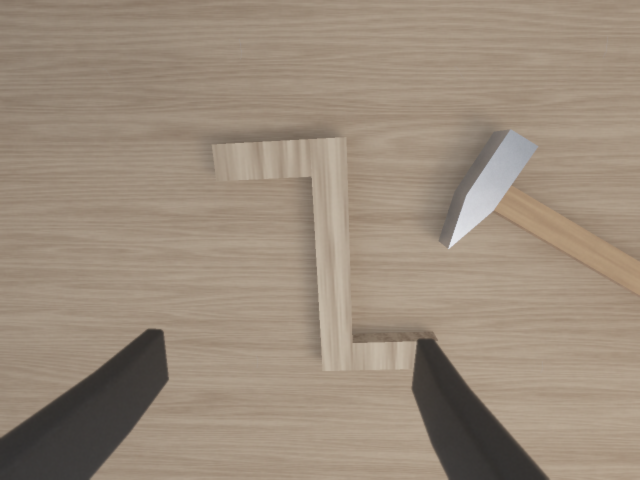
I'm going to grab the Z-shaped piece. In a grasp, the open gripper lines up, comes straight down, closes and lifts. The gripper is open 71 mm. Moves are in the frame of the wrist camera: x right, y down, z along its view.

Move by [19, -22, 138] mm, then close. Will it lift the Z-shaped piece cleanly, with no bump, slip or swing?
Yes

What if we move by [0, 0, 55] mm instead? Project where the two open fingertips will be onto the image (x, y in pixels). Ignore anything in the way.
[223, 313] and [378, 318]

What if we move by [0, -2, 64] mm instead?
[228, 304] and [374, 309]
